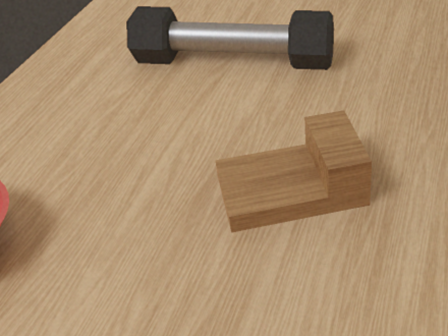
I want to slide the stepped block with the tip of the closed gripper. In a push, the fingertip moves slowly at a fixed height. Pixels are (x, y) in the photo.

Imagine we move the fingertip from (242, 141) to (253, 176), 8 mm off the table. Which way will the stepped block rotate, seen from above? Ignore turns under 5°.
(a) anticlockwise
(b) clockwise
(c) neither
a
